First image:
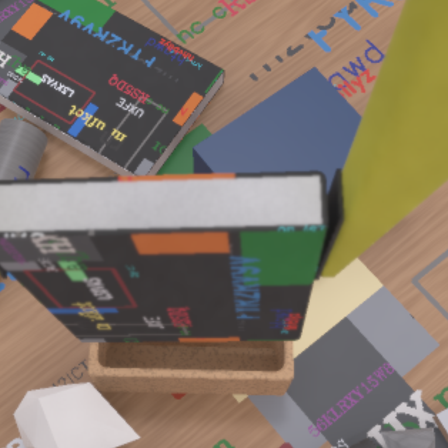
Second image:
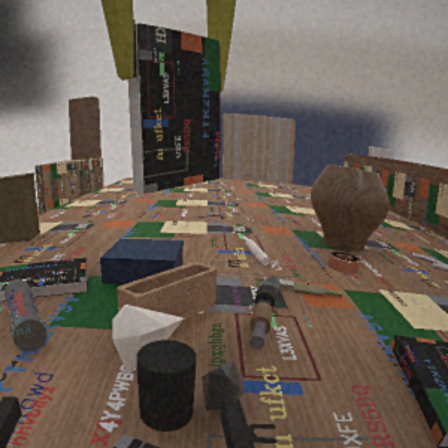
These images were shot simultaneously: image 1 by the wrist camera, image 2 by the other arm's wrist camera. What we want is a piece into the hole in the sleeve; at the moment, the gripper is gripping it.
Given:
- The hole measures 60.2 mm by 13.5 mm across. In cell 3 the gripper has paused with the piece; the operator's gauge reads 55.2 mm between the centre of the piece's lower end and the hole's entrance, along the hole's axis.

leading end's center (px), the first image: [188, 322]
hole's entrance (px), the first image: [190, 348]
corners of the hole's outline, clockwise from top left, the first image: [99, 326], [284, 330], [284, 371], [96, 366]
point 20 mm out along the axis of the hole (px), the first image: [190, 332]
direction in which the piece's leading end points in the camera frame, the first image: [0.10, 0.28, 0.95]
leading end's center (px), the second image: [180, 184]
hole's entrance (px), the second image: [170, 276]
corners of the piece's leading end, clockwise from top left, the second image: [132, 191], [207, 177], [220, 179], [145, 194]
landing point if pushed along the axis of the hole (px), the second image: [179, 279]
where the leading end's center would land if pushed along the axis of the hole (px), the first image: [190, 370]
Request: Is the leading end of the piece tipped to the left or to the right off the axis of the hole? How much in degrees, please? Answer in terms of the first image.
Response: 4° right
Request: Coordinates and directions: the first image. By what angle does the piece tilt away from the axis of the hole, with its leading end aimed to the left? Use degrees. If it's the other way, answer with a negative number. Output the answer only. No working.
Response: -4
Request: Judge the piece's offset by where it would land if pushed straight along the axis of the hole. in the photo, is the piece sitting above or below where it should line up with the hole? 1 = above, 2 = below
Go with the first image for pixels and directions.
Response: 2
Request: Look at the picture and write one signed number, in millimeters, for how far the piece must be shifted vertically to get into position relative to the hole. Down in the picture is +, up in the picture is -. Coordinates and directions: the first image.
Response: -7.2 mm
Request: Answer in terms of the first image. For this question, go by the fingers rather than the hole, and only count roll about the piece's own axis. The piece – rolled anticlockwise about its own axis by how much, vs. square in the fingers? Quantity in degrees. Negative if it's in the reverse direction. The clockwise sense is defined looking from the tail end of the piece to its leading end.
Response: 0
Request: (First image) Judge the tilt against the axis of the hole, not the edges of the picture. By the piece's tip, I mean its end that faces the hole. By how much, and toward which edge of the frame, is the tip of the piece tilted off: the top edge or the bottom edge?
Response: 3° toward the top edge
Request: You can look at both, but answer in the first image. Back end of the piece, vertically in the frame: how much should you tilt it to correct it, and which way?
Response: 3°, up
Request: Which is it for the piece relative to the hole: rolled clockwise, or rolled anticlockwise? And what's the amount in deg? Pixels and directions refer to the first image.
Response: 1° anticlockwise
